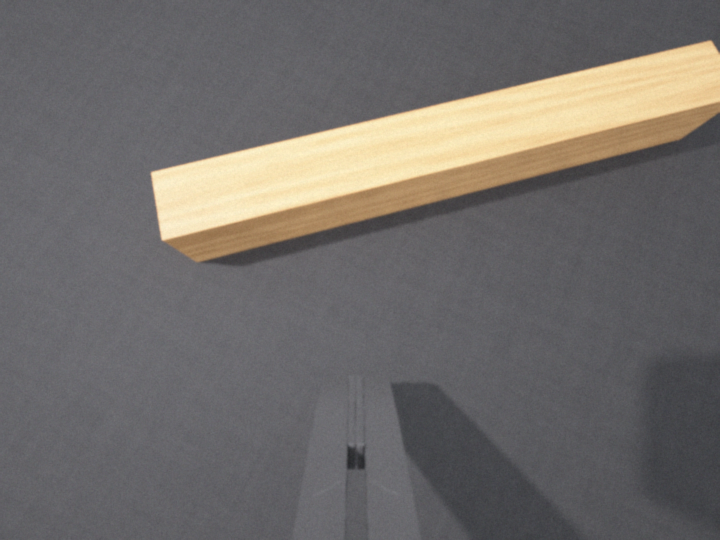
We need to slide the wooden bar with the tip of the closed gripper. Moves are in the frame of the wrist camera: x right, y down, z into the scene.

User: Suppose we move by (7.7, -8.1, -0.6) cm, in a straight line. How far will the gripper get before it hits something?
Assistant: All the way

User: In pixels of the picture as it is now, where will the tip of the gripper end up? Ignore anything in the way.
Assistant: (644, 89)
